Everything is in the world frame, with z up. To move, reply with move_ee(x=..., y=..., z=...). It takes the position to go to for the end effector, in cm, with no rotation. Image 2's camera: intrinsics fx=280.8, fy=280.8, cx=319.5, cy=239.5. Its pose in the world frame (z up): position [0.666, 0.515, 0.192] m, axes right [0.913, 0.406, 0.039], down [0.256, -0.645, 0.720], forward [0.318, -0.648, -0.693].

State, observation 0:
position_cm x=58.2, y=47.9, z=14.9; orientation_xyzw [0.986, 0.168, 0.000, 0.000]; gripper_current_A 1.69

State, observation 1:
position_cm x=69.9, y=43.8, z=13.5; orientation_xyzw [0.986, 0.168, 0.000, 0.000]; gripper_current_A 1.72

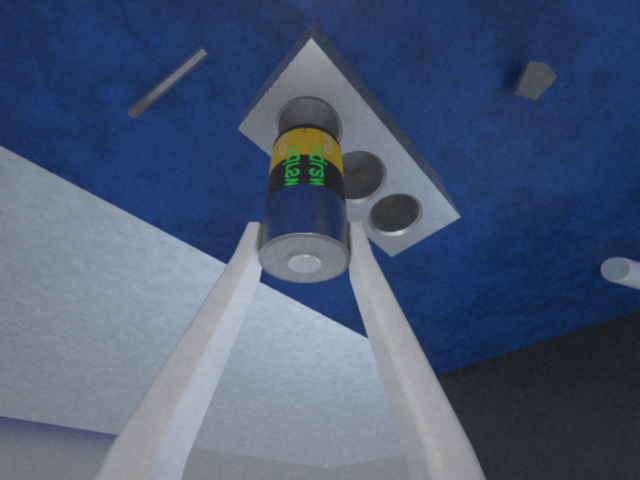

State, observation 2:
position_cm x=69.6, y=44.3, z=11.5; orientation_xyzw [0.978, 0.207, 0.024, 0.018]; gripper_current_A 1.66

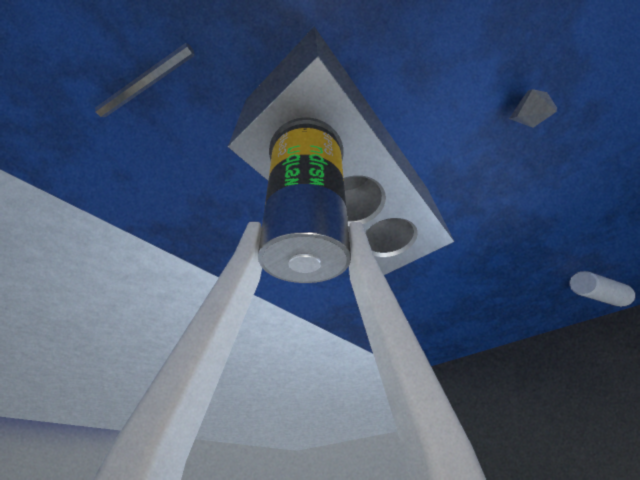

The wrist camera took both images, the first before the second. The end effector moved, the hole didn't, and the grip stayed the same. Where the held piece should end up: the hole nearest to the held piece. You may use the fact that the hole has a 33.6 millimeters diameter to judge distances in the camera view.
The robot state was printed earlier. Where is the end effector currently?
x=69.6, y=44.3, z=11.5
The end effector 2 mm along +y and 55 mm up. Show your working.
Now at x=69.6, y=44.3, z=11.5
Move by x=0.0, y=0.2, z=5.5
x: 69.6 + 0.0 = 69.6
y: 44.3 + 0.2 = 44.5
z: 11.5 + 5.5 = 17.0
Answer: move_ee(x=69.6, y=44.5, z=17.0)
